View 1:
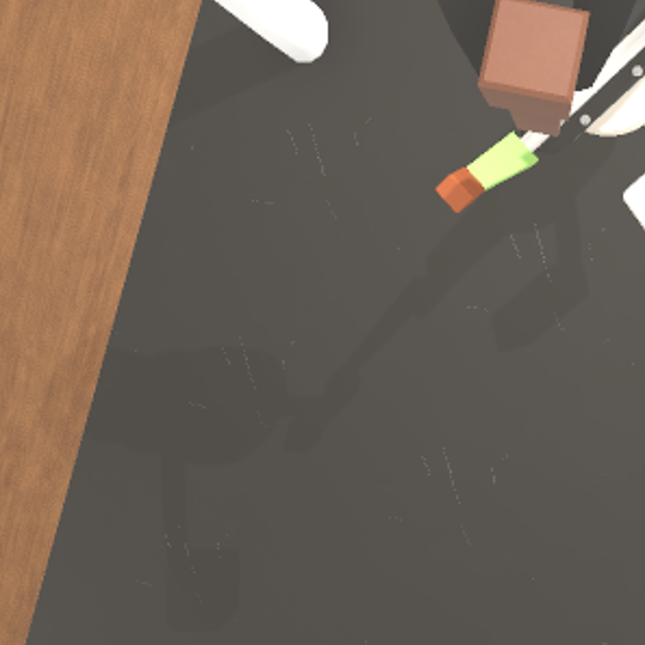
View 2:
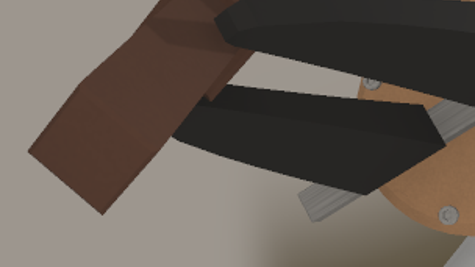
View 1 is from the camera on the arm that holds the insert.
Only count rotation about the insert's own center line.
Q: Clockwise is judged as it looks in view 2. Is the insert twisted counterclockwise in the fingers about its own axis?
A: yes
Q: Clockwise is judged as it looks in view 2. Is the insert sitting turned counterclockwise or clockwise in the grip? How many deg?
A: counterclockwise, 11 degrees
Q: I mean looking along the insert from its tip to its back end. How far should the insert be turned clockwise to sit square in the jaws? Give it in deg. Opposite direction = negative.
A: 11
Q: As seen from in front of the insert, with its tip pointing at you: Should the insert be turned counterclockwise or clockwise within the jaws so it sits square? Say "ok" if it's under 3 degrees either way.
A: clockwise
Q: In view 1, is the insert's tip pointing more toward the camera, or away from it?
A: away
